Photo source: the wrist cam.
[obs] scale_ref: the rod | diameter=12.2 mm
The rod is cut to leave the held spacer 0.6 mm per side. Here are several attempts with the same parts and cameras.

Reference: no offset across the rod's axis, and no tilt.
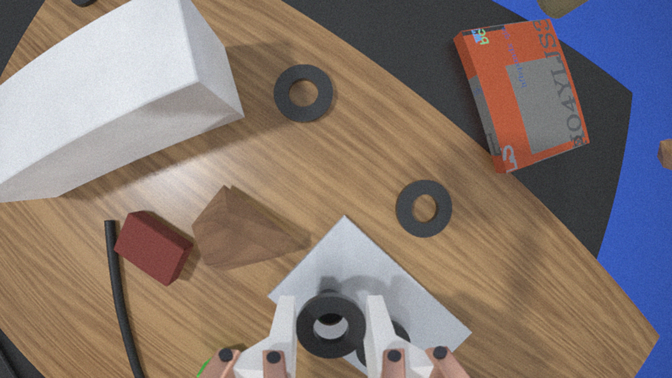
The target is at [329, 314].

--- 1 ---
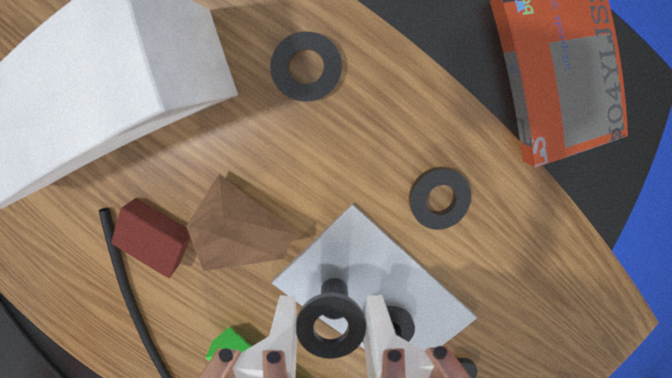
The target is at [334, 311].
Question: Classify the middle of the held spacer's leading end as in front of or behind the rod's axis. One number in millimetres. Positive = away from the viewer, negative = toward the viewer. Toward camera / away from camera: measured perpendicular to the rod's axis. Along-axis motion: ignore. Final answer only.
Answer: -0.1
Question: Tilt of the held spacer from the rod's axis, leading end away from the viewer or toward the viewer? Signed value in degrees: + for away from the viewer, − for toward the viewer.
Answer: 16
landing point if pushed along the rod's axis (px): [330, 310]
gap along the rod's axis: 8.5 mm

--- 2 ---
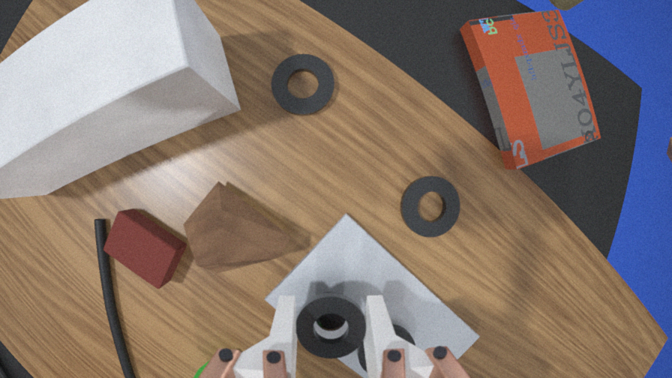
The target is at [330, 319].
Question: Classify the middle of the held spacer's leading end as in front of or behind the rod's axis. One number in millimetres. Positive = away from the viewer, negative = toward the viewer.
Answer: 1.7
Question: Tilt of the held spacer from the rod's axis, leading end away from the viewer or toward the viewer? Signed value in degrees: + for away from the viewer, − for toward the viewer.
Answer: 0
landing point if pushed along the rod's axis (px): [330, 323]
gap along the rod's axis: 0.7 mm

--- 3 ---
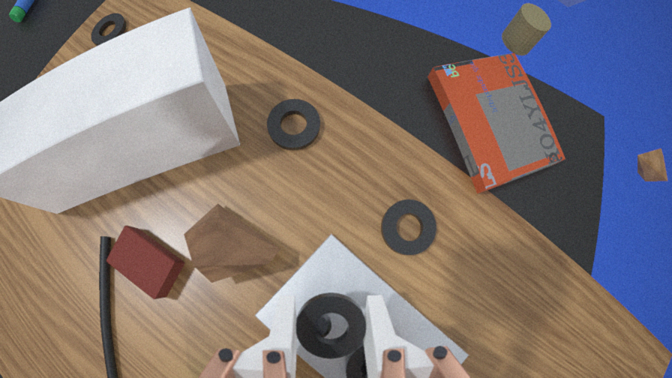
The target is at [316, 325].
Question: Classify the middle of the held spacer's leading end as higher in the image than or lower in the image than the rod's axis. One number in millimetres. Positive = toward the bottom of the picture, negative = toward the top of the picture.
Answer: -1.7
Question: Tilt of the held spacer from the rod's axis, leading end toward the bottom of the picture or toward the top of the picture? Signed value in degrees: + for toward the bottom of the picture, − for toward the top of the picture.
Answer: -15
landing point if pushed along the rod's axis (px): [330, 321]
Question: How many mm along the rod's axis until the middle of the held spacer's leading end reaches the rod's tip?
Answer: Can't tell exactly when looking along the axis: roughly 2 to 18 mm. A side view would help.

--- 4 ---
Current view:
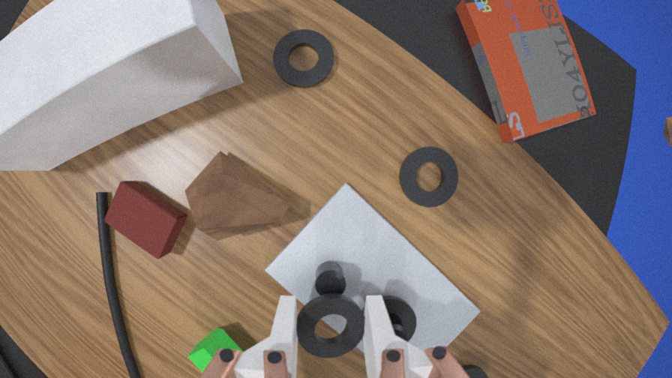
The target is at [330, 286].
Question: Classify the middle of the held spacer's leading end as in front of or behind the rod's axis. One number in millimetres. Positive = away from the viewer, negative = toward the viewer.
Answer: 14.7
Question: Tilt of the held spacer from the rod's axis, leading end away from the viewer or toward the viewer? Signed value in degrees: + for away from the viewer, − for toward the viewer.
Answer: -6
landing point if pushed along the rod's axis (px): [329, 320]
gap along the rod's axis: 3.0 mm

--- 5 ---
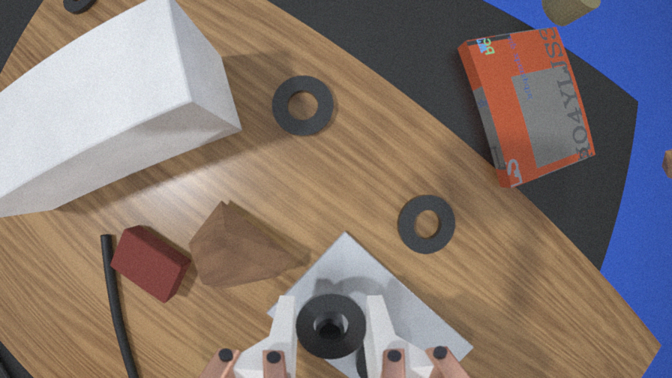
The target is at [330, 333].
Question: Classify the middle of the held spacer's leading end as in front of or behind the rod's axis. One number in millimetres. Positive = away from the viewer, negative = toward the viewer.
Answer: -6.9
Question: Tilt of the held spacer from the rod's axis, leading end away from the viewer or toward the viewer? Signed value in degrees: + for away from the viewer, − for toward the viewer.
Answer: 7
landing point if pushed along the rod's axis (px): [330, 318]
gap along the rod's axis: 5.7 mm

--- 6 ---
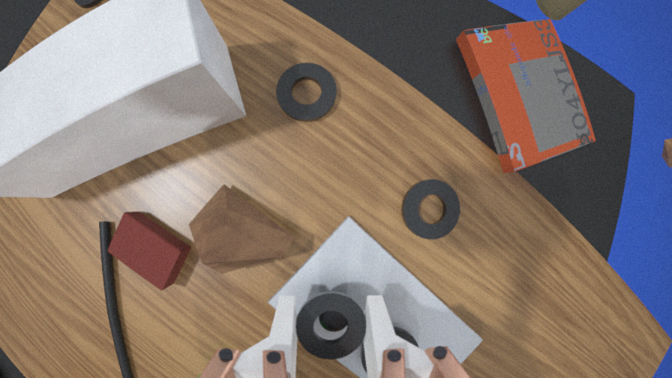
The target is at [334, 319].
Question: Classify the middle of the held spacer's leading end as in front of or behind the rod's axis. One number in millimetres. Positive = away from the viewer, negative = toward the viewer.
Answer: 1.4
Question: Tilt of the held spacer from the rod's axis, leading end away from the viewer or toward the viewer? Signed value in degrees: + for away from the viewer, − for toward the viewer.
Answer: 4
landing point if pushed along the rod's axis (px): [330, 323]
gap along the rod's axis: 1.1 mm

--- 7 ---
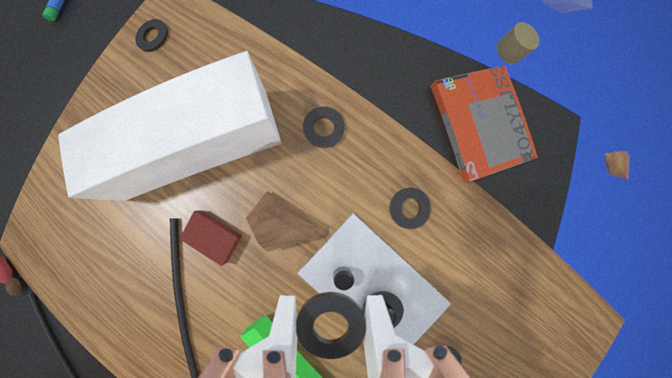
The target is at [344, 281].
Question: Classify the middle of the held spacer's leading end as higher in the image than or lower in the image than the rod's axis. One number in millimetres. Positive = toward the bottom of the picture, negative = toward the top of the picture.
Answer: 2.5
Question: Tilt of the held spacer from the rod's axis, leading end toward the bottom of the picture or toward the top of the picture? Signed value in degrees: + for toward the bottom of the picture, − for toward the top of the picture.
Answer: -2
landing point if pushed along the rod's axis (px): [326, 285]
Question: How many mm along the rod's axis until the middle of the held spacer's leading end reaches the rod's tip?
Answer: Can't tell exactly when looking along the axis: roughly 64 to 86 mm. A side view would help.
